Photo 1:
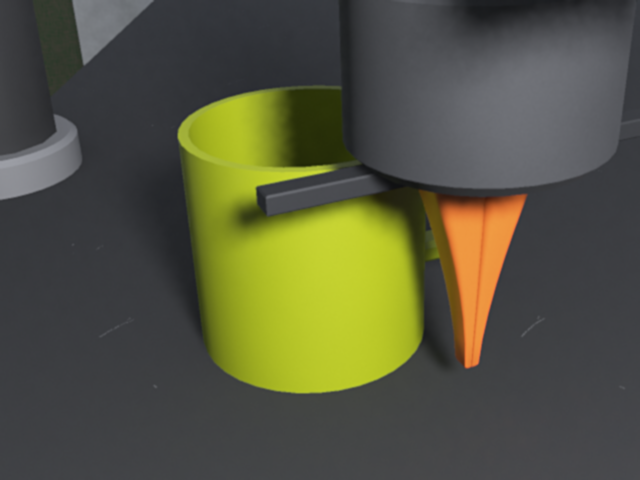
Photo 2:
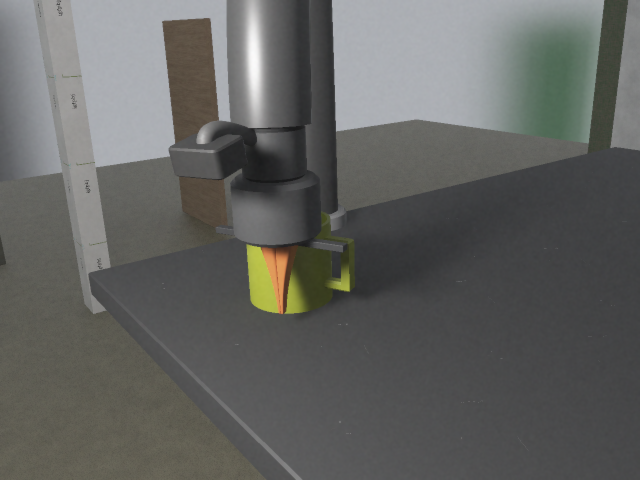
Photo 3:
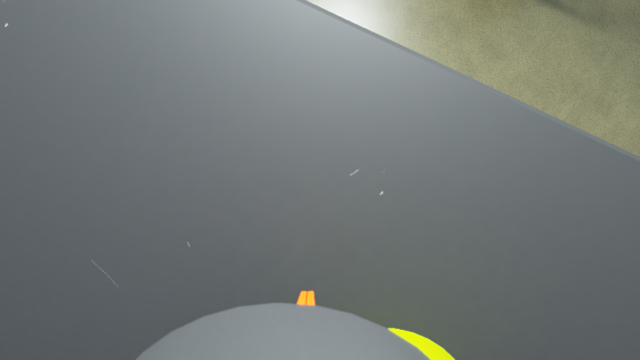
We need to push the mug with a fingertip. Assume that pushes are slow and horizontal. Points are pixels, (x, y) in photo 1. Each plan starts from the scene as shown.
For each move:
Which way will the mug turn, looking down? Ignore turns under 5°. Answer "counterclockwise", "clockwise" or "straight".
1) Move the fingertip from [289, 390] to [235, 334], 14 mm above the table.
clockwise
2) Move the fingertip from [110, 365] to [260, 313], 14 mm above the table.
straight
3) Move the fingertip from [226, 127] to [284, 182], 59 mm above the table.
counterclockwise
